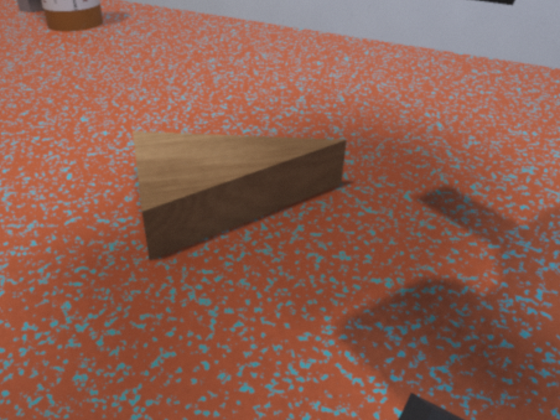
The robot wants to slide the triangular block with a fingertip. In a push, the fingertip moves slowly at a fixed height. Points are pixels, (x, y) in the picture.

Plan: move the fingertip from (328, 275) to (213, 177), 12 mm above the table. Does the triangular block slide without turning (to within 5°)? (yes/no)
yes
